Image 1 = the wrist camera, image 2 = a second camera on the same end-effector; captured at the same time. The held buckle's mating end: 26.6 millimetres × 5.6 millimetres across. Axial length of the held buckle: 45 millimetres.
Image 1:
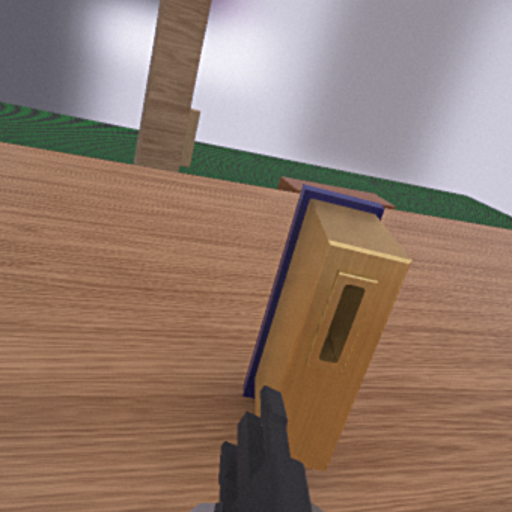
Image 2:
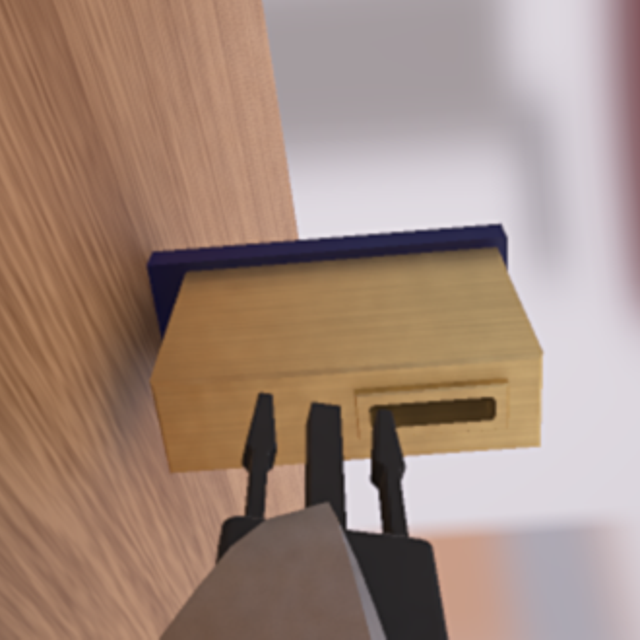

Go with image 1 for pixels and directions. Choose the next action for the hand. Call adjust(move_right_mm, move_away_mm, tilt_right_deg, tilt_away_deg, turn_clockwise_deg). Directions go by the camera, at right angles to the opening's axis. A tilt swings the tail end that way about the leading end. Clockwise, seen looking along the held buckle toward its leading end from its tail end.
adjust(30.0, -10.7, -2, 0, -16)

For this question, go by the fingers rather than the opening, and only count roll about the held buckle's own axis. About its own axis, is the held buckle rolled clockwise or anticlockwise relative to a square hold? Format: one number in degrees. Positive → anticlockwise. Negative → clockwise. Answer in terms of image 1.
-31
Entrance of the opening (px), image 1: [341, 325]
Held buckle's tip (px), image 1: [250, 420]
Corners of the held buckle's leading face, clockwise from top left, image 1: [264, 384], [282, 393], [237, 454], [220, 447]
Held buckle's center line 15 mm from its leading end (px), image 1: [252, 462]
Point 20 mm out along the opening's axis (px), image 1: [353, 362]
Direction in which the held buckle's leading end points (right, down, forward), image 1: [-0.05, -0.37, 0.93]
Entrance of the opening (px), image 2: [432, 413]
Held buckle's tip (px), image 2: [323, 413]
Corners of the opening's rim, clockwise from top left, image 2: [368, 405], [496, 396], [496, 420], [370, 429]
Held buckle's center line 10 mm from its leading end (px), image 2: [323, 457]
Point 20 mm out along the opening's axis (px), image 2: [446, 484]
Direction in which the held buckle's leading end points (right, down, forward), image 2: [-0.02, -0.42, 0.91]
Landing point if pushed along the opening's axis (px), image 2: [323, 331]
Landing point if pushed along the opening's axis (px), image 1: [250, 367]

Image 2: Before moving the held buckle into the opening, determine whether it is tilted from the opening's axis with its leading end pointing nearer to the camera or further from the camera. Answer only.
Nearer

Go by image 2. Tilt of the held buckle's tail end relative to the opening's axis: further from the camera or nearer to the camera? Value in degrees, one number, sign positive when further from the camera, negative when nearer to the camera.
+2
